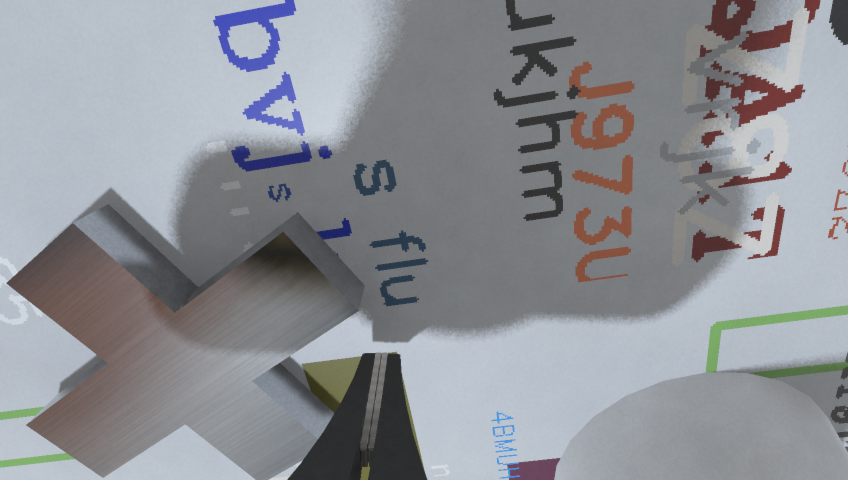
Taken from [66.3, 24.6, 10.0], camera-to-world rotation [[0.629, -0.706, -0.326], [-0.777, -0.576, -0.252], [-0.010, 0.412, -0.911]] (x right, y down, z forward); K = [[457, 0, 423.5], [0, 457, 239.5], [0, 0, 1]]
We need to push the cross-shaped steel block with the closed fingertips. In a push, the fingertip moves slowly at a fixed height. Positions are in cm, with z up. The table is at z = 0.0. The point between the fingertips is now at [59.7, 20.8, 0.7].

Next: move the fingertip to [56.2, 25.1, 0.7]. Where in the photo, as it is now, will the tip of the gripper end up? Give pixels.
[161, 360]

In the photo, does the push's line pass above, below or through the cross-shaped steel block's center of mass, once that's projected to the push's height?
Through it

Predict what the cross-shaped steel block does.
It slides along with almost no turn.

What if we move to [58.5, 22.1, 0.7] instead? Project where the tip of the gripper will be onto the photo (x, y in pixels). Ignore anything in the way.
[311, 362]

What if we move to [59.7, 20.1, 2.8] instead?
[397, 439]

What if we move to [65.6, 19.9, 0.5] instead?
[574, 205]

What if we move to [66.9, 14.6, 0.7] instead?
[775, 303]
